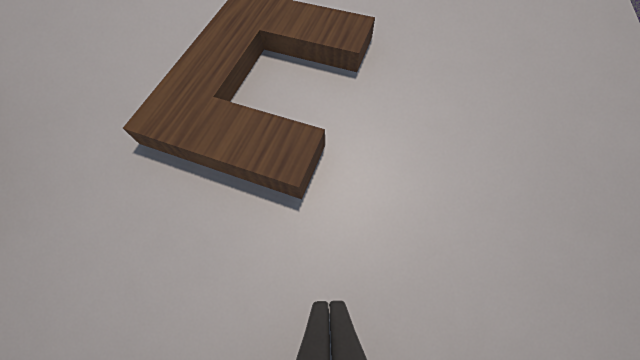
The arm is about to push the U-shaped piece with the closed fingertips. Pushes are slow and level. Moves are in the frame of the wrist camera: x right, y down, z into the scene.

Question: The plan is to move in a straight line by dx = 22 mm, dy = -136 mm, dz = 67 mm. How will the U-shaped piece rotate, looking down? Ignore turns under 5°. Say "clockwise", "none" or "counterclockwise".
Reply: counterclockwise

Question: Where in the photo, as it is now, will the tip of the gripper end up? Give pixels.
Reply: (362, 23)

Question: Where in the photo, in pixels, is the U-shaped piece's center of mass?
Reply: (253, 73)
